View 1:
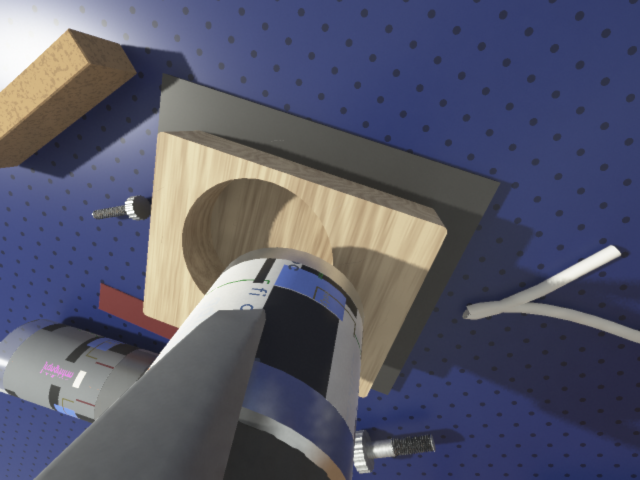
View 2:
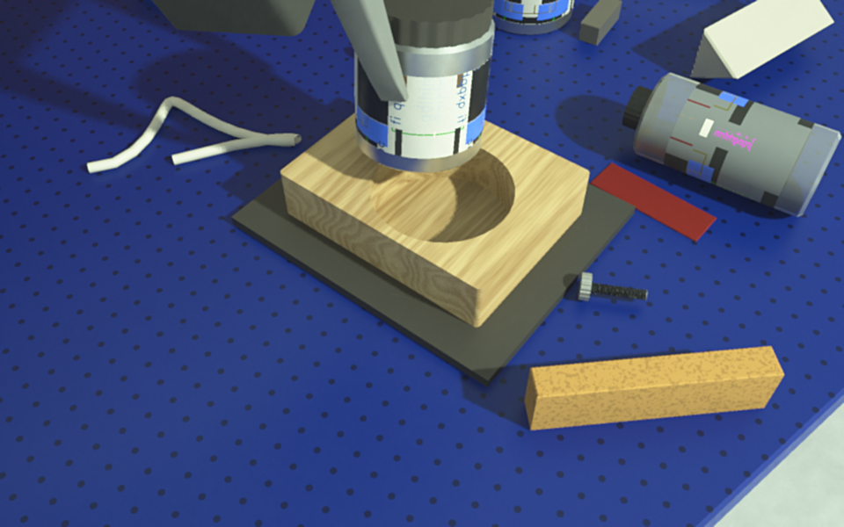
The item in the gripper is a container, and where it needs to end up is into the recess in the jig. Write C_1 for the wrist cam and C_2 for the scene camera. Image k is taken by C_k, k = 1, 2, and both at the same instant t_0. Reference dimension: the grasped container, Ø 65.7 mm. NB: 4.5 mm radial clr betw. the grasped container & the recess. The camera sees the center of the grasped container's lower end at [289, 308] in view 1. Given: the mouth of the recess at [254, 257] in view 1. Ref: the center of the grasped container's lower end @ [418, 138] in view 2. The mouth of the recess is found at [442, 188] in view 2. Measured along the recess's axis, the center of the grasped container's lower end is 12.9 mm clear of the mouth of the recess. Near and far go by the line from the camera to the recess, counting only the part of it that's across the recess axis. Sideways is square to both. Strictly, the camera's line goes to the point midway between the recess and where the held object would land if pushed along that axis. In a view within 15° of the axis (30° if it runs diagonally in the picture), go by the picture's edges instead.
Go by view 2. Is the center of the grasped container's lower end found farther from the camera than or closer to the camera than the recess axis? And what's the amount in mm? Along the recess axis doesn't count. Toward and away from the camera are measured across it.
Farther, 24 mm

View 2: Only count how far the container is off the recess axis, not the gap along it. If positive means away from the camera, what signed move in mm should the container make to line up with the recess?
-24 mm

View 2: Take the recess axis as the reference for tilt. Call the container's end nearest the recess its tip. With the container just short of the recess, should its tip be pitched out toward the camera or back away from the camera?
Back away from the camera

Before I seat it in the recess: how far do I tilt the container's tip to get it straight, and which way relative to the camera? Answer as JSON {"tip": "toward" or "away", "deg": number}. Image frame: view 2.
{"tip": "away", "deg": 8.5}

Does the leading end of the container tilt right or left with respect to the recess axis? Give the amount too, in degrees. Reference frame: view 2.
Left, 2.9 degrees

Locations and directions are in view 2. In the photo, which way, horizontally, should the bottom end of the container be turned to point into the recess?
Right

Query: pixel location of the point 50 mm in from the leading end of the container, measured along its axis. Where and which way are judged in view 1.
[247, 419]

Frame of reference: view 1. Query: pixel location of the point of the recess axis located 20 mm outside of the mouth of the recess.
[236, 276]

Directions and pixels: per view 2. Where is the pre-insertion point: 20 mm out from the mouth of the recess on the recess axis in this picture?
[443, 159]

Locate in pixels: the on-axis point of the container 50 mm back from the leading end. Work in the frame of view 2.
[423, 50]

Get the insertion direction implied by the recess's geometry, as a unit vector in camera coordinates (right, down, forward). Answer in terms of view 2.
[0.00, 0.65, 0.76]

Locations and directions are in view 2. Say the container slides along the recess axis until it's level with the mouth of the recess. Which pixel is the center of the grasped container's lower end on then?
[418, 157]

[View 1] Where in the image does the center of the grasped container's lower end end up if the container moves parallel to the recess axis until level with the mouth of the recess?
[296, 294]

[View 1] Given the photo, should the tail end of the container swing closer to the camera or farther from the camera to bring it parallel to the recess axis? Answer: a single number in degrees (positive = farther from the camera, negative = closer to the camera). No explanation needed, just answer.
-7.4

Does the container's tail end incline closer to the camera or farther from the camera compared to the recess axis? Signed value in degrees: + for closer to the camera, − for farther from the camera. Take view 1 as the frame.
-7.4
